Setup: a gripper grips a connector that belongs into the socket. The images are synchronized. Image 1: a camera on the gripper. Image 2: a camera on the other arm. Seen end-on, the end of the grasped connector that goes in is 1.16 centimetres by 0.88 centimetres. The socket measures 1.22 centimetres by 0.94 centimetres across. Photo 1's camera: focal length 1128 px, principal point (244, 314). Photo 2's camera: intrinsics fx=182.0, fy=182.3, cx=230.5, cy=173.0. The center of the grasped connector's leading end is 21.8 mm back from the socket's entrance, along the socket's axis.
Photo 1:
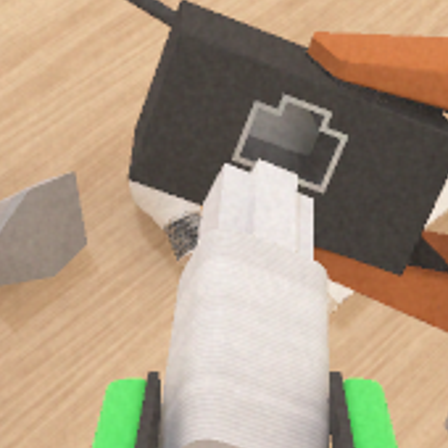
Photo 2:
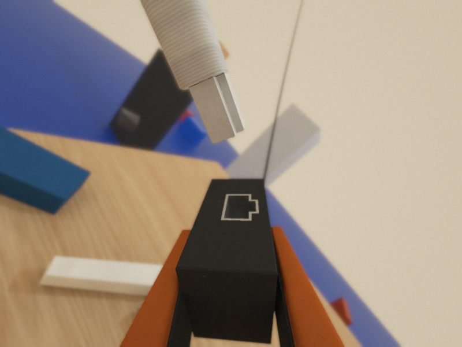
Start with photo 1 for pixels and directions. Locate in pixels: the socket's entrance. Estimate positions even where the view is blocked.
(289, 147)
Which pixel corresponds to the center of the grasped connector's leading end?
(258, 200)
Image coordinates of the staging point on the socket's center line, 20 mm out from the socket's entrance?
(304, 191)
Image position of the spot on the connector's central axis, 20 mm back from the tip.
(251, 308)
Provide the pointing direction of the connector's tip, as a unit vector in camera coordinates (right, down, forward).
[0.05, -0.65, 0.76]
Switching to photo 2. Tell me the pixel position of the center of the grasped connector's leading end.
(227, 134)
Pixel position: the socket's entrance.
(237, 206)
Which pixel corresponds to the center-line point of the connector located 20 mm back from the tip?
(198, 60)
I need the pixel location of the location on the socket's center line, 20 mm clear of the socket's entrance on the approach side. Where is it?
(235, 145)
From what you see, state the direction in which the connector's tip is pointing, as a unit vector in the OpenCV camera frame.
[0.36, 0.85, 0.40]
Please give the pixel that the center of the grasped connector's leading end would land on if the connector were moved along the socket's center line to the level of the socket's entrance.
(230, 197)
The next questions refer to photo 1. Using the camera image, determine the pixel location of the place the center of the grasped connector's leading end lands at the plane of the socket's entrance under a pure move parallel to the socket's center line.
(248, 152)
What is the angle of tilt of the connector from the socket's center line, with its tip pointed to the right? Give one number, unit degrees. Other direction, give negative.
10
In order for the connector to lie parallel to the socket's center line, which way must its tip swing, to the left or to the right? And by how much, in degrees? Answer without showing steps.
Left, 10°
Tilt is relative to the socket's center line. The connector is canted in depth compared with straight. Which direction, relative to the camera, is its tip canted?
Toward the camera
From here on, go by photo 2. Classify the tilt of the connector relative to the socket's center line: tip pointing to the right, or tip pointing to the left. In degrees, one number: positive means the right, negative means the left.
18
